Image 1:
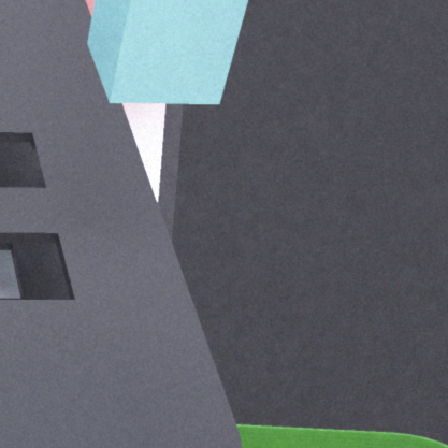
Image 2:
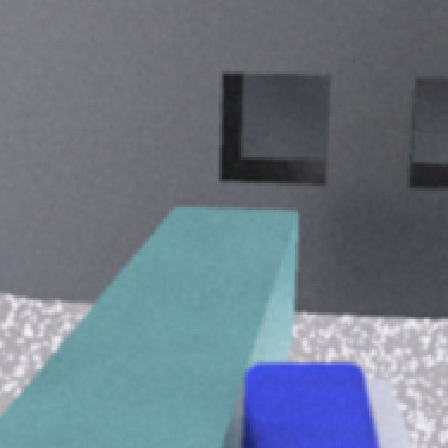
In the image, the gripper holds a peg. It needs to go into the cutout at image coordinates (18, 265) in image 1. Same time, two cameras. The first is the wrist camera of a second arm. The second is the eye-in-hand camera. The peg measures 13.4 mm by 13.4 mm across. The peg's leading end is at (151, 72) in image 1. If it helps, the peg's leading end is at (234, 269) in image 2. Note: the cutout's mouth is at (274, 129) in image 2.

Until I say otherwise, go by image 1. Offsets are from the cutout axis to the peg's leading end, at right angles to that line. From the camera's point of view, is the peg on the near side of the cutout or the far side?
The far side.
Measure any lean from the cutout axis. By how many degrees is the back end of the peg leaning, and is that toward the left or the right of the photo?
2°, toward the left.
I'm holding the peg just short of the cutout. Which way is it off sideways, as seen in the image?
Right.
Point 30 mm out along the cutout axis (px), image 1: (53, 84)
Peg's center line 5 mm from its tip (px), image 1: (159, 36)
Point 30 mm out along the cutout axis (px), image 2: (247, 160)
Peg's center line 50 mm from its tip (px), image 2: (183, 378)
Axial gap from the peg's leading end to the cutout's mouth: 32.6 mm
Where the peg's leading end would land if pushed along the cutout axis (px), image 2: (265, 221)
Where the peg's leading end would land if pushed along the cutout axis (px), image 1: (100, 268)
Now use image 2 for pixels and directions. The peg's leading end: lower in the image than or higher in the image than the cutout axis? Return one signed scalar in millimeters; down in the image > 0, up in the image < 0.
+11.6
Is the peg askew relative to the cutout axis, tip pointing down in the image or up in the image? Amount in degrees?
Down, 1°
